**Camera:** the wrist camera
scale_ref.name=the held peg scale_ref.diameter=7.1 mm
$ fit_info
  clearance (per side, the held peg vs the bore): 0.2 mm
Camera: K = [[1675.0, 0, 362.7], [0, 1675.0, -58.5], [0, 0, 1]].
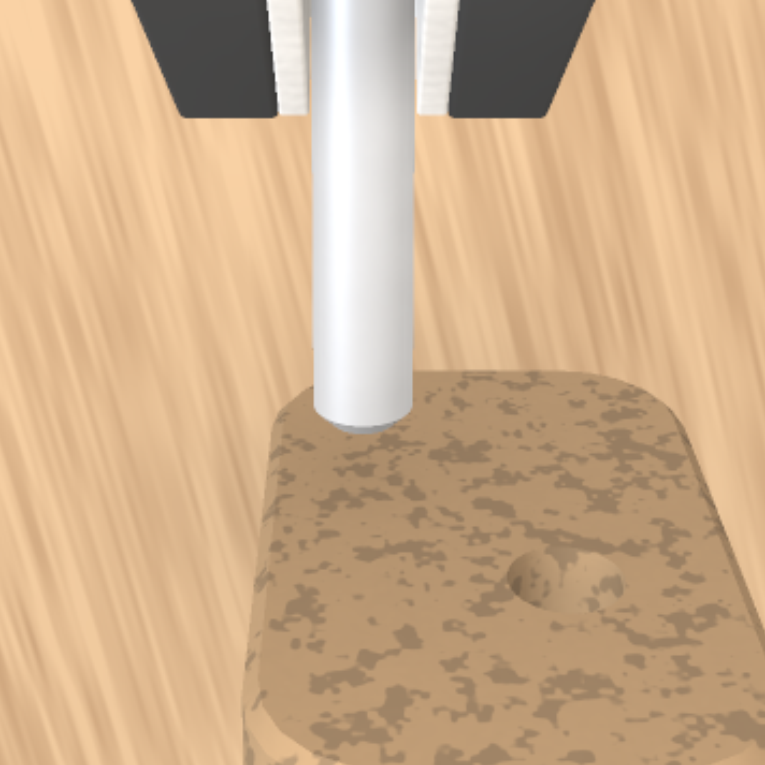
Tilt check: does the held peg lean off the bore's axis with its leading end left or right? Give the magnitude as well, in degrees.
0 degrees
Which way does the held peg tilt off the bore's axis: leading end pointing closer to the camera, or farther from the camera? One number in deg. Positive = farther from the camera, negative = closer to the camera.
0
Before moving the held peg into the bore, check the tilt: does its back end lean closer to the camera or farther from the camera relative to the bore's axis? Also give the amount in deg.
0 degrees
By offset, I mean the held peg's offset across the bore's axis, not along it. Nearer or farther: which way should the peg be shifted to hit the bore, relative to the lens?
Nearer
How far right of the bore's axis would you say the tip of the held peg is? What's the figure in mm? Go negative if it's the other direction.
-13.8
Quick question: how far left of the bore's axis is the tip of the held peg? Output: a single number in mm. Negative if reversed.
13.8
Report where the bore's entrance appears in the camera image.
[566, 579]
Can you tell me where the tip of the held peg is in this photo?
[363, 418]
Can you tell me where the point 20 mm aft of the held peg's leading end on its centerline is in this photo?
[363, 151]
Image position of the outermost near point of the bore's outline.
[569, 613]
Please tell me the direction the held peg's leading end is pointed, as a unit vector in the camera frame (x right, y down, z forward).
[0.00, 0.98, 0.19]
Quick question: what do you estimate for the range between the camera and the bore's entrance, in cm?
11.5 cm
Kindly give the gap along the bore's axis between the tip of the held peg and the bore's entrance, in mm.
3.7
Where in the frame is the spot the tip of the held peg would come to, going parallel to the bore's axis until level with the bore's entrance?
[363, 466]
